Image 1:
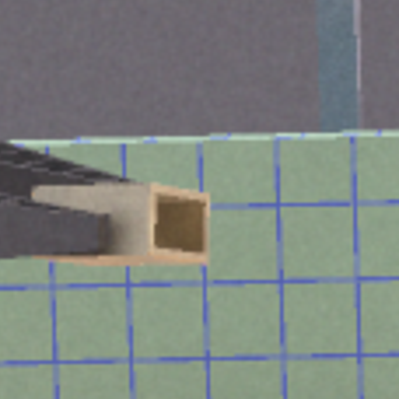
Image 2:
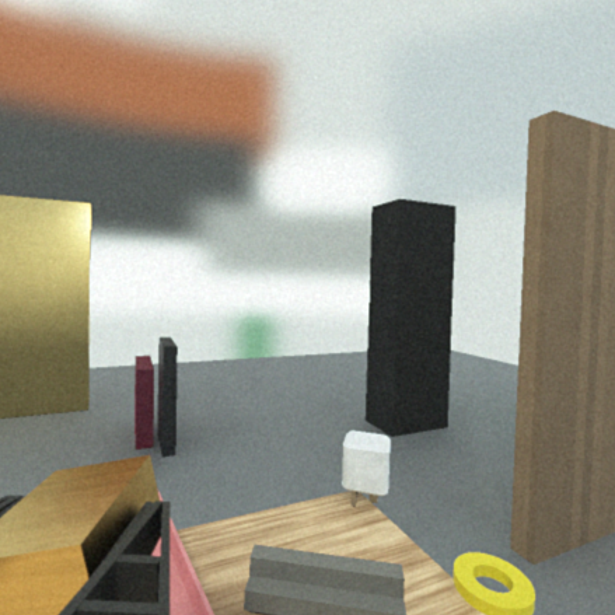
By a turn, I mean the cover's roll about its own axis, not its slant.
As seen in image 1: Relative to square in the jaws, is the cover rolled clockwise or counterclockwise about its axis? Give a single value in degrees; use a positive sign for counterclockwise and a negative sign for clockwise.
-12
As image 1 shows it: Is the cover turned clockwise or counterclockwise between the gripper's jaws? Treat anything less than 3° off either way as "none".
Clockwise
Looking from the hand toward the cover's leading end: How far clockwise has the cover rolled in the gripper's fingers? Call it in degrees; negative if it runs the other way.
-12
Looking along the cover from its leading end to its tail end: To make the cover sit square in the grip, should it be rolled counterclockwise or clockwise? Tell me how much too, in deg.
12° counterclockwise
